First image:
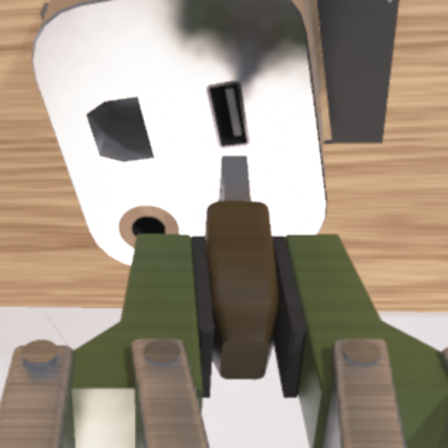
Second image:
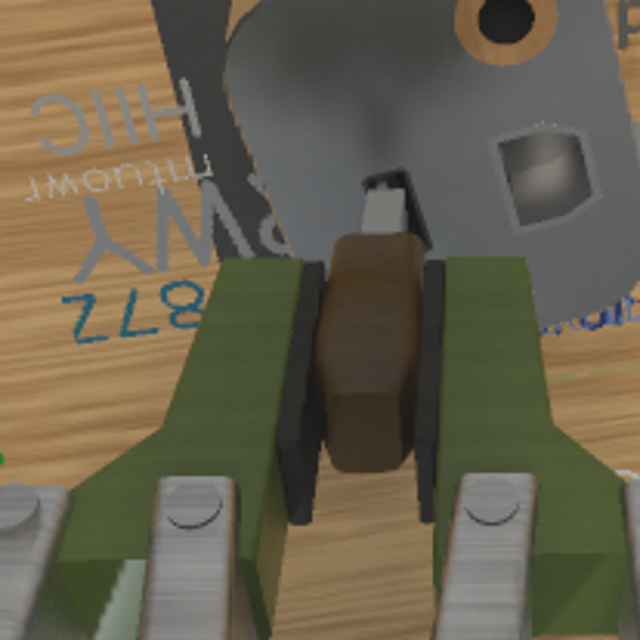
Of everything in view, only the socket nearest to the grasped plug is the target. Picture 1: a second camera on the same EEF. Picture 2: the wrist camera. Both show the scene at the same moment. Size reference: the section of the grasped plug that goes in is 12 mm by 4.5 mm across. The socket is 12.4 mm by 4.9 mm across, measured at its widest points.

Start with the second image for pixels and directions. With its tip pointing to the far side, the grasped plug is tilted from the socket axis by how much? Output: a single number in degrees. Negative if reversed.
+5

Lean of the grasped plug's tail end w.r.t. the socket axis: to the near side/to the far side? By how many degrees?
5° to the near side

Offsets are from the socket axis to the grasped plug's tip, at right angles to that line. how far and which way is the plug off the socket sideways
1.4 mm left

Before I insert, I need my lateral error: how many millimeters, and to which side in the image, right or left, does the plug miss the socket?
1.4 mm, left

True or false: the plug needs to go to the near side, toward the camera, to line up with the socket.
False

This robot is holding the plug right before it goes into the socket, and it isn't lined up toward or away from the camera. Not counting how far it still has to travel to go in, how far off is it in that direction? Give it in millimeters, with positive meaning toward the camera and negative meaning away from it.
+5.4 mm

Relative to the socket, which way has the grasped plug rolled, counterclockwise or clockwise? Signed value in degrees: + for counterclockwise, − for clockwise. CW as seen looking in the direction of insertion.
-13

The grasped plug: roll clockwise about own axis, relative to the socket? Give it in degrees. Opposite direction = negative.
+13
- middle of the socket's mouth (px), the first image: [228, 115]
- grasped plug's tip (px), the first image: [232, 181]
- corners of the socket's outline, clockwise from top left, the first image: [208, 87], [236, 83], [247, 143], [221, 146]
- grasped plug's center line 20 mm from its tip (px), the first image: [237, 266]
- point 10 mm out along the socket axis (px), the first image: [226, 148]
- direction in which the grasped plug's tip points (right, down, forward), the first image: [0.02, -0.76, 0.66]
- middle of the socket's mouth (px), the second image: [398, 215]
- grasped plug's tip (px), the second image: [388, 232]
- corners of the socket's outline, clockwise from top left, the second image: [366, 181], [403, 171], [428, 247], [393, 257]
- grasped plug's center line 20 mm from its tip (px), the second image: [377, 324]
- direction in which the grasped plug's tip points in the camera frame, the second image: [-0.05, -0.45, 0.89]
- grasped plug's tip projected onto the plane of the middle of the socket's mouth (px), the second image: [385, 181]
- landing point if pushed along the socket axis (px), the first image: [234, 142]

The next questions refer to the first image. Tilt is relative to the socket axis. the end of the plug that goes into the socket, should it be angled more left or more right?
right
